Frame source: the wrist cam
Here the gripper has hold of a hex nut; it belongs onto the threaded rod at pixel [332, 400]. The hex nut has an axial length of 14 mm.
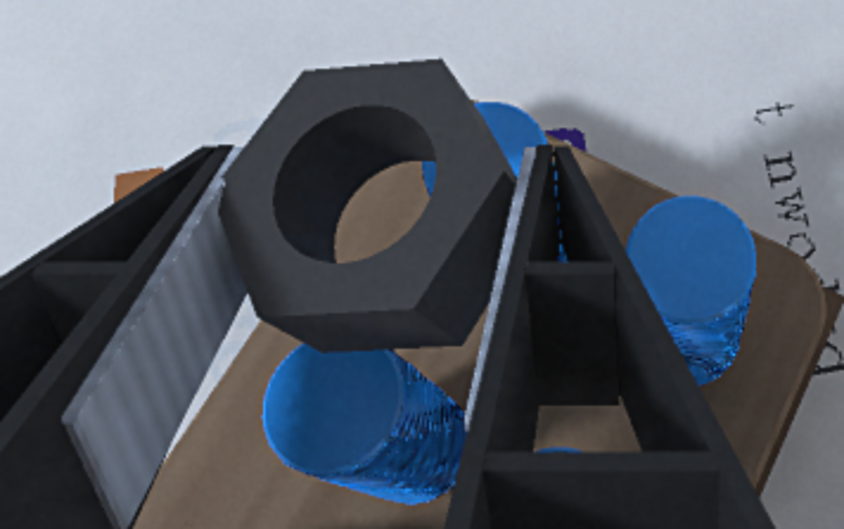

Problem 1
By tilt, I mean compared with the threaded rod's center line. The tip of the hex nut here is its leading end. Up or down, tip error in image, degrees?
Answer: Down 2.2°
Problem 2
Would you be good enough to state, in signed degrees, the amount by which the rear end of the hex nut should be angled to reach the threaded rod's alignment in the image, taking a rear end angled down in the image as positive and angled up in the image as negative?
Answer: +2.2°
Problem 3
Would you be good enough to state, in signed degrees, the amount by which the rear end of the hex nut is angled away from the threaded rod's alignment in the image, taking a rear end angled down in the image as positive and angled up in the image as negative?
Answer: -2.2°
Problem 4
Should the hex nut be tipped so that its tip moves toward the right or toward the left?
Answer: Its tip should move toward the left.
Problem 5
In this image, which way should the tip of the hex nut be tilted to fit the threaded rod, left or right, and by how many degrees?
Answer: Left, 8.2 degrees
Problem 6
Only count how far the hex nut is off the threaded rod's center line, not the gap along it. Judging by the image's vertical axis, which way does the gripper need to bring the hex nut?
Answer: Down
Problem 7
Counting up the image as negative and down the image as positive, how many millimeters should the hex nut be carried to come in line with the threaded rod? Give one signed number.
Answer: +16 mm
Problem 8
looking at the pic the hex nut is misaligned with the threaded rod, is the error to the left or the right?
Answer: to the right
